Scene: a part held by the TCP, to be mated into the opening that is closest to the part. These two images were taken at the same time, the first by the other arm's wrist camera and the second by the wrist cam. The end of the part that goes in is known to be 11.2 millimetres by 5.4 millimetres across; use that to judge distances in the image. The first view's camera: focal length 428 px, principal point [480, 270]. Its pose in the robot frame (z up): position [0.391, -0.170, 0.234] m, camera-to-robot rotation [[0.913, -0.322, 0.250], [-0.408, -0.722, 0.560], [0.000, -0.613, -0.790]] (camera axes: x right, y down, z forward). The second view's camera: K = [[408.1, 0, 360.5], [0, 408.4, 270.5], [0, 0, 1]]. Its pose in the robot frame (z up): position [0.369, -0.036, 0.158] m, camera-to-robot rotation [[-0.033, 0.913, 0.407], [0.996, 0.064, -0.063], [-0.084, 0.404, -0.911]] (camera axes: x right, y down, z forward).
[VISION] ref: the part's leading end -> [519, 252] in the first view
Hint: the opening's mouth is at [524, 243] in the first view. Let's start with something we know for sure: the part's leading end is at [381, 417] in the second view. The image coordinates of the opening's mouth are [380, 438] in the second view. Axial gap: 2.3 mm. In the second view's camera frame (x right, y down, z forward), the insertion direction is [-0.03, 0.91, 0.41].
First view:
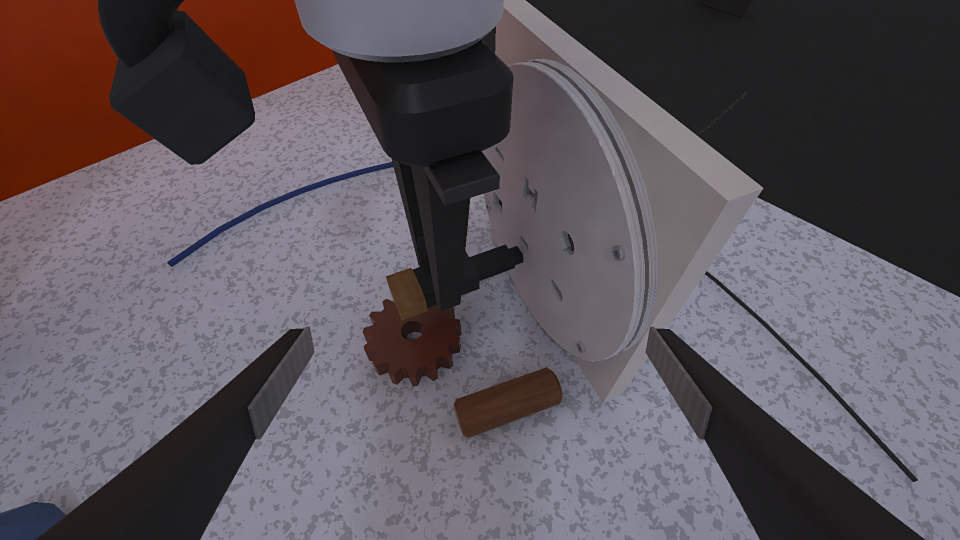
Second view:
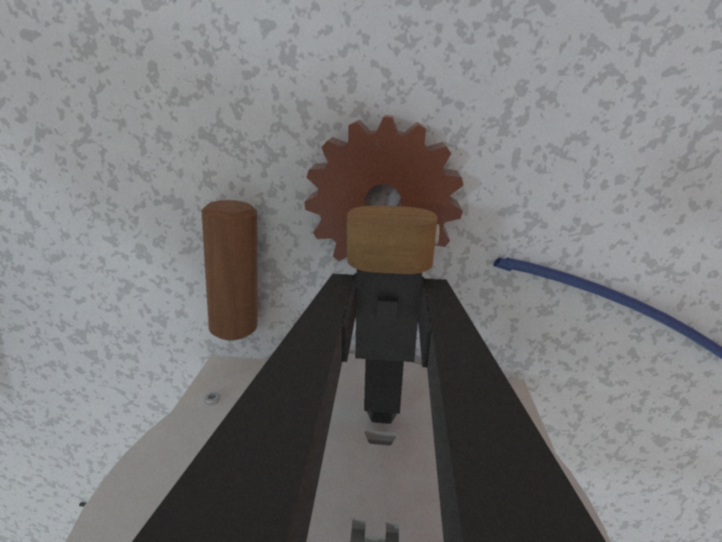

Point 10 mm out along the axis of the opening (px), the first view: [508, 248]
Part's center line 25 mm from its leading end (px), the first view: [480, 267]
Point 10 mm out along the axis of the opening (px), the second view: [381, 415]
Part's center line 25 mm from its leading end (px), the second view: [384, 360]
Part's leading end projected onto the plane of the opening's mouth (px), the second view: [381, 422]
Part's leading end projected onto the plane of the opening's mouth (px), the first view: [523, 251]
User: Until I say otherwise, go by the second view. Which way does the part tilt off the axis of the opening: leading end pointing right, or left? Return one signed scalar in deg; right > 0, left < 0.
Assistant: 0.8
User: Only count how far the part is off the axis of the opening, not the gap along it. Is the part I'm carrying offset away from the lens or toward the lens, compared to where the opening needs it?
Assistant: It's offset away from the lens.
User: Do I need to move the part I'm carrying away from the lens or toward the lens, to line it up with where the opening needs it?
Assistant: I need to move it toward the lens.
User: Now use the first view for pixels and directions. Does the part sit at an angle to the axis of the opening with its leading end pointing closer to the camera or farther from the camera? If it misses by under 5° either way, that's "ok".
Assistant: ok
